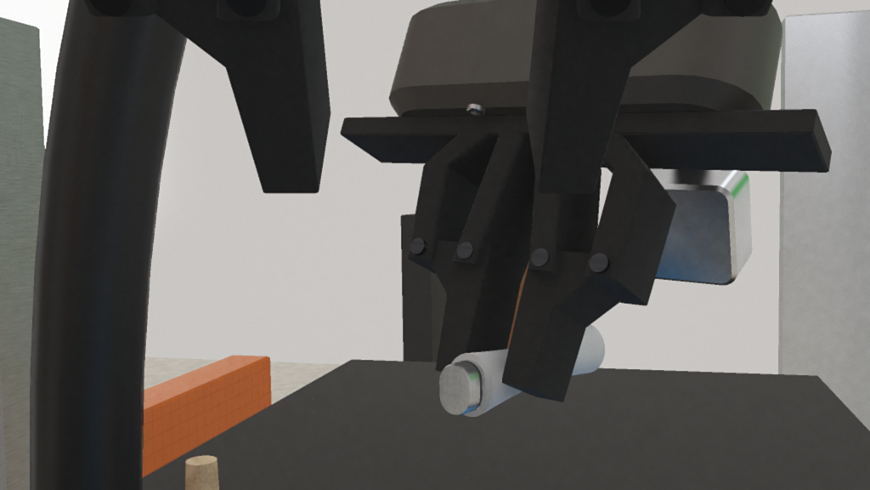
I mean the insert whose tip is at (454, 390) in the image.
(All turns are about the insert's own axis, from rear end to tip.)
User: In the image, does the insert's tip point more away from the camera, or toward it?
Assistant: Toward
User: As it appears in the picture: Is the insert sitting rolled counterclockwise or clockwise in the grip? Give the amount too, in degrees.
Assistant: 4° counterclockwise
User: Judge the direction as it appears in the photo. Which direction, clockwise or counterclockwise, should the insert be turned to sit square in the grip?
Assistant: Clockwise
